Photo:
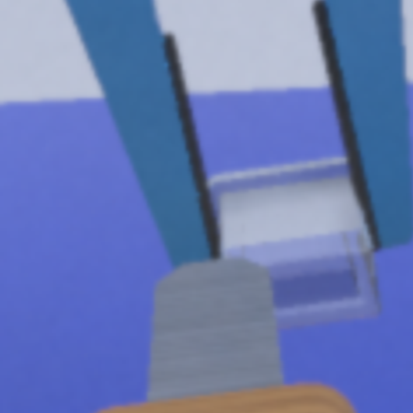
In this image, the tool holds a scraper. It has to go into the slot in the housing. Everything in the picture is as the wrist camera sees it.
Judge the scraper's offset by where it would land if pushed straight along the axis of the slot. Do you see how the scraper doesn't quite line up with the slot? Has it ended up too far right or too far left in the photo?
It's ended up too far left.

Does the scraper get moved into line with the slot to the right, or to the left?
right

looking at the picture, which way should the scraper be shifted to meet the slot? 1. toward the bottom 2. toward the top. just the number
1

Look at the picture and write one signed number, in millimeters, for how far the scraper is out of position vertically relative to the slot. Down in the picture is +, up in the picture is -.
-10.7 mm
